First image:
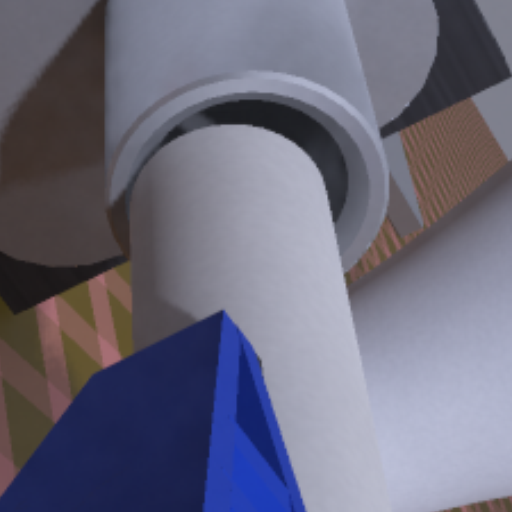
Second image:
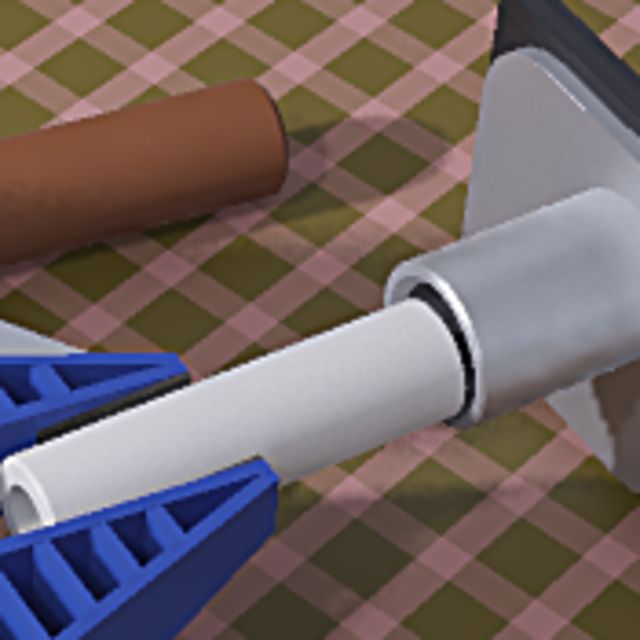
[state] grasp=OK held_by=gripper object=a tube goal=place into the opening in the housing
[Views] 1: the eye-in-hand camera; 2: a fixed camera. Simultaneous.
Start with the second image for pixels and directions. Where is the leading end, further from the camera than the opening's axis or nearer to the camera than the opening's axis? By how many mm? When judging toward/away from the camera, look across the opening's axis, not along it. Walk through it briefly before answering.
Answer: The second image: leading end at (430, 358), opening at (432, 347)
The first image: leading end at (228, 209), opening at (247, 198)
Let g be the gap along the axis, d the offset away from the second image's camera, and s the offset downward in the second image
s ≈ 1.1 mm
In the second image it looks 0.7 mm out along the axis: 0.89 g + 0.46 d = 0.7
In the first image it looks -1.5 mm across the axis (right is positive): -0.96 d - 0.28 s = -1.5
Solving: g = 0.1 mm, d = 1.2 mm
=> 1.2 mm further

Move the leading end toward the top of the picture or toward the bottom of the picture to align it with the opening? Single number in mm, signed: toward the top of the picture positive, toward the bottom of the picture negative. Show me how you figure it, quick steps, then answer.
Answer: Leading end at (430, 358), opening at (432, 347)
Gap along the axis ≈ 0.1 mm
Pushed straight in, it lands at (431, 357)
Its miss has a component of 9.1 px toward the bottom of the picture
Scale that way ≈ 8.24 px/mm
Offset = 9.1 / 8.24 = 1.1 mm
=> 1.1

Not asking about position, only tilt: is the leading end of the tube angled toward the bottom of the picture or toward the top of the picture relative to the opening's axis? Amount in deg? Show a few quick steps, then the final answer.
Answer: Leading end at (430, 358)
50 mm back along its center line: (75, 501)
If it were straight, that would be at (75, 501)
The difference has a component of 0.0 px toward the top of the picture
At about 8.63 px/mm, that's 0.0 / 8.63 = 0.0 mm
Its tail end leans asin(0.0 / 50) = 0° that way
=> 0 deg
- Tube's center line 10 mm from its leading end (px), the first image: (237, 285)
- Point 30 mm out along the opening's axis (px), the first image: (282, 463)
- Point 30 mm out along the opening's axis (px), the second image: (222, 431)
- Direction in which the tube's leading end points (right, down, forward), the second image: [0.87, -0.32, 0.38]
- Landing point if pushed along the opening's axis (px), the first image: (228, 208)

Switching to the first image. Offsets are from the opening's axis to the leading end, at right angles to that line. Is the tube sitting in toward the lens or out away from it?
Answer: out

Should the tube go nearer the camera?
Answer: Yes
